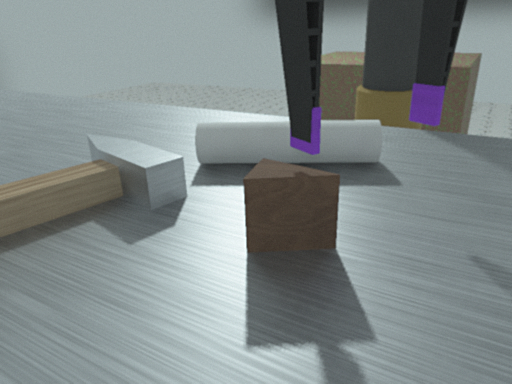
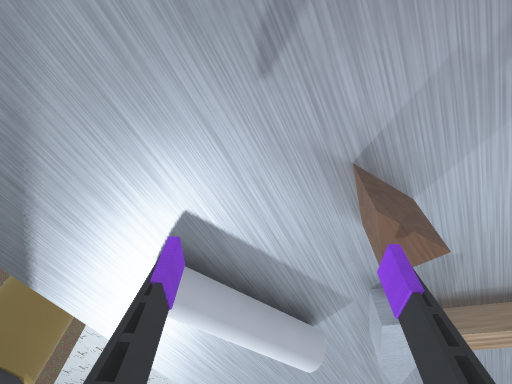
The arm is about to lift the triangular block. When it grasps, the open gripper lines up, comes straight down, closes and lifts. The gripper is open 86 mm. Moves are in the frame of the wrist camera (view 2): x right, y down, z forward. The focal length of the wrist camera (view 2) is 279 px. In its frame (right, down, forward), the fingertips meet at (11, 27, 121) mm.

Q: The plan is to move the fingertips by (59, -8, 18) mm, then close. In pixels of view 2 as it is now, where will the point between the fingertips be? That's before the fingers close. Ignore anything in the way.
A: (395, 230)

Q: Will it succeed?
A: Yes.

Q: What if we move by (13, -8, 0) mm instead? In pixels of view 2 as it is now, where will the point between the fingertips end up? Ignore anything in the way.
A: (312, 237)

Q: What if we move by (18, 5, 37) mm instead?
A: (306, 248)

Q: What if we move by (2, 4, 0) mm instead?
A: (285, 264)

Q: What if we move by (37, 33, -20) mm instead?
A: (390, 358)

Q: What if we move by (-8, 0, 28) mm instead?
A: (262, 242)

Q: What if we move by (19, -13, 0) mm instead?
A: (325, 224)
